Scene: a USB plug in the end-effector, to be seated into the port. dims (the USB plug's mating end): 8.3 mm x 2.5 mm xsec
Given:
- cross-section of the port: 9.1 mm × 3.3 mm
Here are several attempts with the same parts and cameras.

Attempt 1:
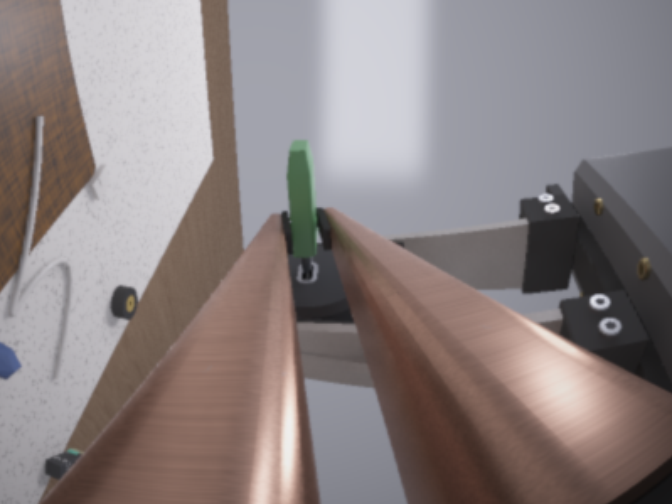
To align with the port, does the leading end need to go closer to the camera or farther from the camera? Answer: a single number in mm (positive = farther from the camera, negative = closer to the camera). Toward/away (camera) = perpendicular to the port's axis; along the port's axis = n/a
0.0
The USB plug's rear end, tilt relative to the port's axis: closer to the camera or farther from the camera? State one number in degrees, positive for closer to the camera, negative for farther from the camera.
0
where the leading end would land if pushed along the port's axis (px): [307, 272]

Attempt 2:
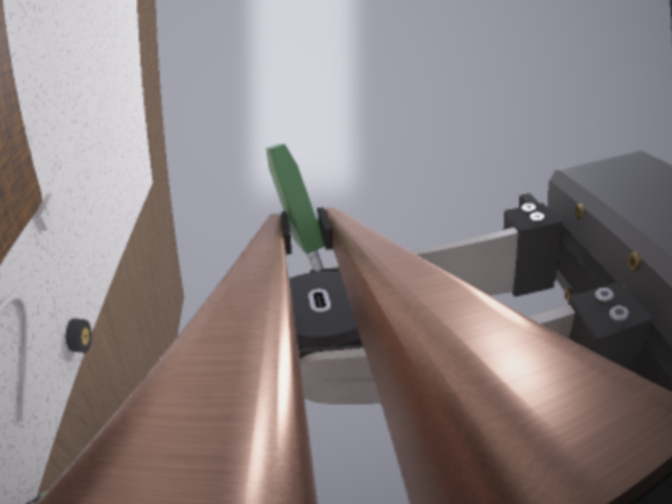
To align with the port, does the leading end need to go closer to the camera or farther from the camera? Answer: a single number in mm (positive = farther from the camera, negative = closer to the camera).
-1.4
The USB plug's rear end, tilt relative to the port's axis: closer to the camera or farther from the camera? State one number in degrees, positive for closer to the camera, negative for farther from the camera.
-7
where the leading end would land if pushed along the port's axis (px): [318, 297]

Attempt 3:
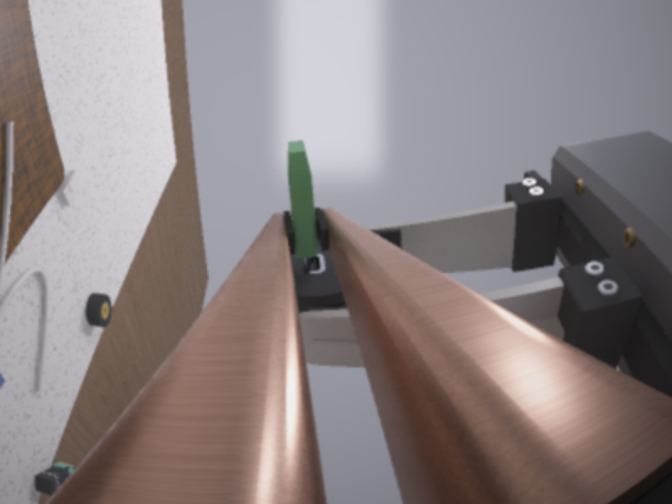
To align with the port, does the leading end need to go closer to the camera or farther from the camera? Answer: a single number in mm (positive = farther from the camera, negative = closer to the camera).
3.9
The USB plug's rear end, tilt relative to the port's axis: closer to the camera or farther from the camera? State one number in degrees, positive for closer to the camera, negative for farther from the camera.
1
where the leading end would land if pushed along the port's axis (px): [307, 270]

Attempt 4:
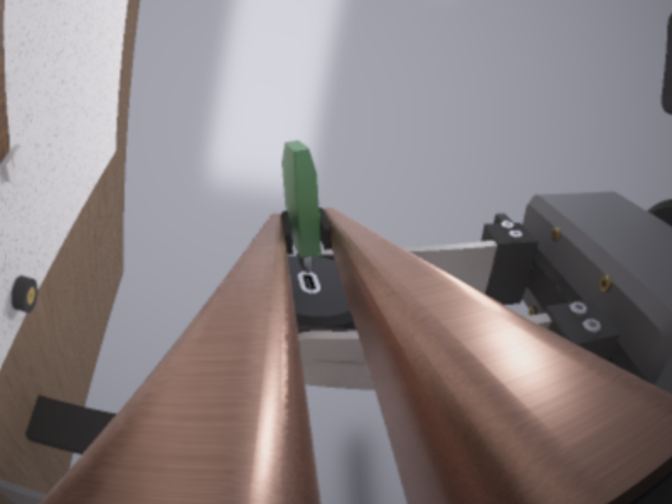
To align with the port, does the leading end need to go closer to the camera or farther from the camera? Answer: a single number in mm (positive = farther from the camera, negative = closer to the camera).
0.4
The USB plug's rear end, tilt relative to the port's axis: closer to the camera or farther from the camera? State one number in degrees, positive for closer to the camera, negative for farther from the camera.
2
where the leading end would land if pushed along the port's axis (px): [302, 281]

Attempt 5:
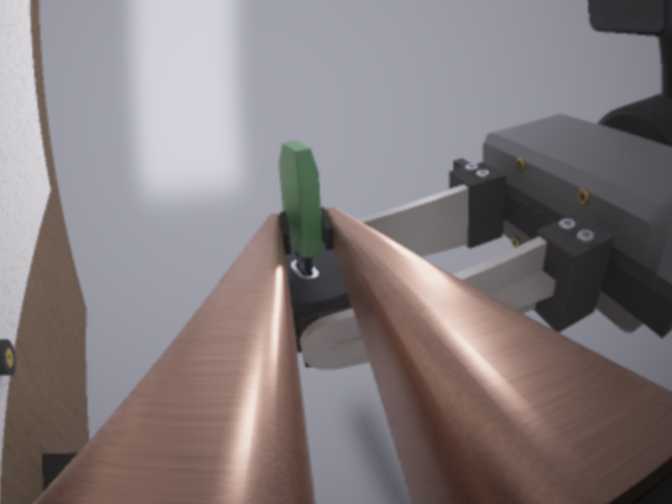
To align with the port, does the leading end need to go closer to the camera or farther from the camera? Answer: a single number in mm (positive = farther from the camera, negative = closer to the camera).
0.2
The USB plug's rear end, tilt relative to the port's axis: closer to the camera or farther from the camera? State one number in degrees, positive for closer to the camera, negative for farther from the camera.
0
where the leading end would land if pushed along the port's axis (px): [304, 269]

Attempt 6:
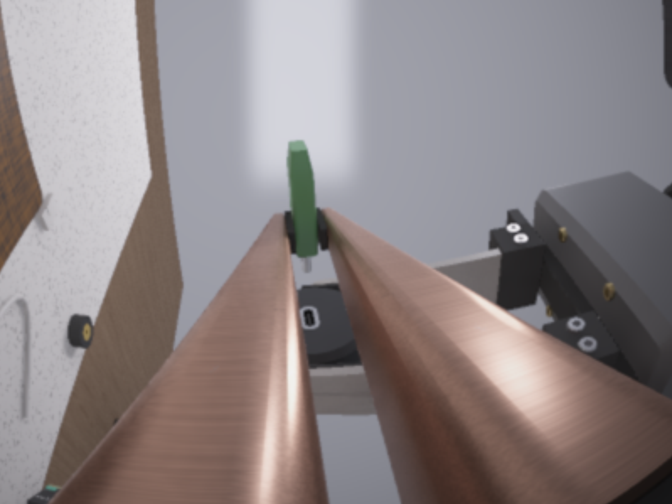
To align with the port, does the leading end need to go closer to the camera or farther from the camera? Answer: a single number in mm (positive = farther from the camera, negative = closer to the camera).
0.0
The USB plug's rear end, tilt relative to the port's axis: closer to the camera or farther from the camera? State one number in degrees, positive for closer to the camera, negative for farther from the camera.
0
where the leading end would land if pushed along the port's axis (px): [309, 317]

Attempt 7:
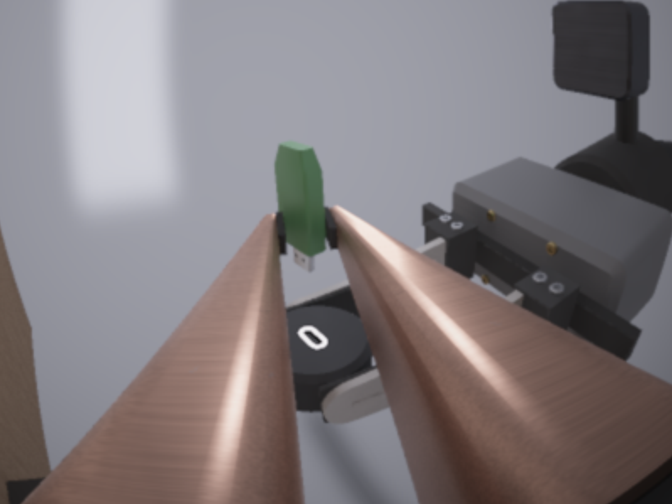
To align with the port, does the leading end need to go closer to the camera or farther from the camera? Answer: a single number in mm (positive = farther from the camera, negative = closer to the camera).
-1.3
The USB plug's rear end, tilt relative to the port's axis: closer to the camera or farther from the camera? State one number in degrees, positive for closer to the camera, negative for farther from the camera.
0
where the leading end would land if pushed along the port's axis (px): [308, 334]

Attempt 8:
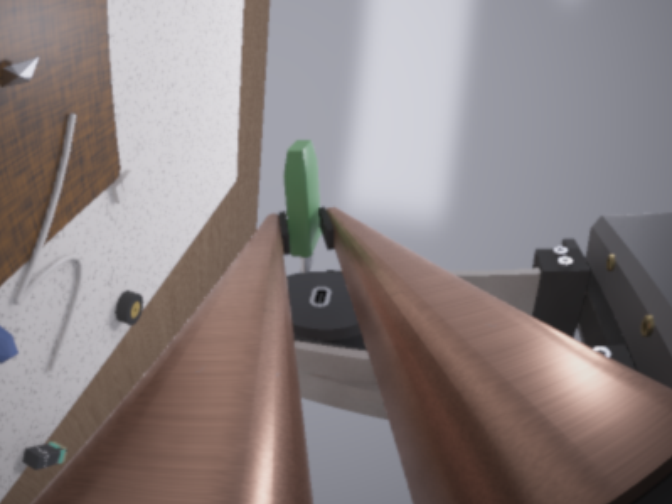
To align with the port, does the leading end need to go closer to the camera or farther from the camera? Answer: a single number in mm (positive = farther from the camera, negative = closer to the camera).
-0.5
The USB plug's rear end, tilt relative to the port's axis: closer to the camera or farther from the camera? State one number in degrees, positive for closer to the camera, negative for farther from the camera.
5
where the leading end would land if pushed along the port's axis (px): [306, 294]
